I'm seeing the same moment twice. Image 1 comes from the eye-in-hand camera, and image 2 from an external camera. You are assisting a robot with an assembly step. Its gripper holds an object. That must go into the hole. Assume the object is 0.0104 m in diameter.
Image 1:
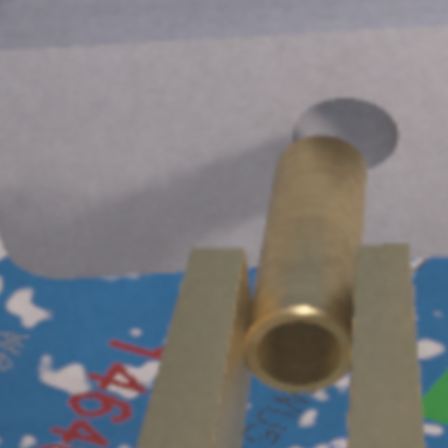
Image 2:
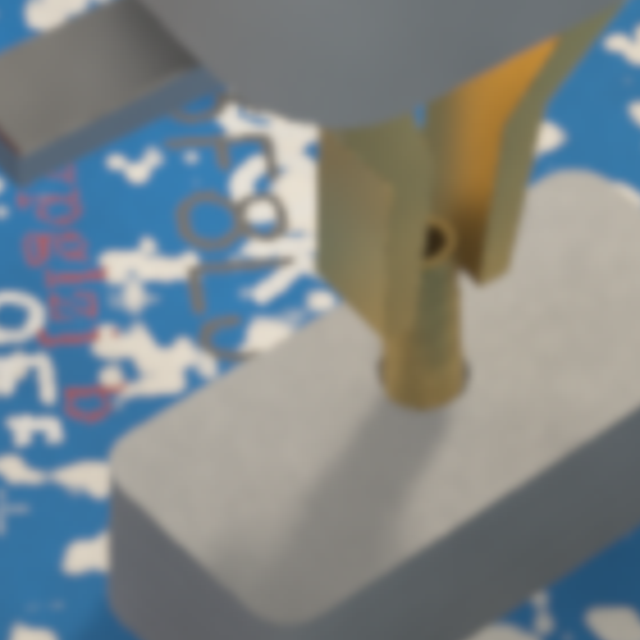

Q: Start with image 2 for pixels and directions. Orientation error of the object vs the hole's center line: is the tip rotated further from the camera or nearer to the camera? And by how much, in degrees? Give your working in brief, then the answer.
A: If it were straight, the object would be seen about 42° from end-on
It's seen about 48° from end-on
Its tail end leans 48 - 42 = 6° further from the camera, so its tip points nearer to the camera
Final answer: nearer, 6°
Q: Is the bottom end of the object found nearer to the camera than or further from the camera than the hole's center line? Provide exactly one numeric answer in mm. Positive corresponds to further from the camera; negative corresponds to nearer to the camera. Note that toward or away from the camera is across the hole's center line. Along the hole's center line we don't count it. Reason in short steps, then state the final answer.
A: Image 2: tip at (423, 383), hole at (423, 371)
Image 1: tip at (321, 172), hole at (345, 136)
Let g be the gap along the axis, d the offset away from image 2's camera, and s the offset to the right in image 2
s ≈ 0.1 mm
In image 2 it looks -1.5 mm out along the axis: 0.67 g + 0.75 d = -1.5
In image 1 it looks 4.0 mm out along the axis: 0.74 g - 0.53 d + 0.41 s = 4.0
Solving: g = 2.4 mm, d = -4.1 mm
Final answer: -4.1
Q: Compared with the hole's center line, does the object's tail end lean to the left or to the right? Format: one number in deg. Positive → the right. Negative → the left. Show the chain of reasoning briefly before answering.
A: Tip at (423, 383)
10 mm back along its center line: (420, 324)
If it were straight, that would be at (428, 331)
The difference has a component of 8.4 px to the left
At about 7.91 px/mm, that's 8.4 / 7.91 = 1.1 mm
Its tail end leans asin(1.1 / 10) = 6° that way, so its tip points to the right
Final answer: -6
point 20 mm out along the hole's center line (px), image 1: (334, 297)
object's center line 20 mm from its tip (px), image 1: (303, 319)
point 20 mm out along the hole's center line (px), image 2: (433, 265)
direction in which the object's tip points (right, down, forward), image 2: [0.07, 0.75, 0.66]
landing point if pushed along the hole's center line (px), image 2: (422, 395)
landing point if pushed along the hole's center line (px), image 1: (322, 156)
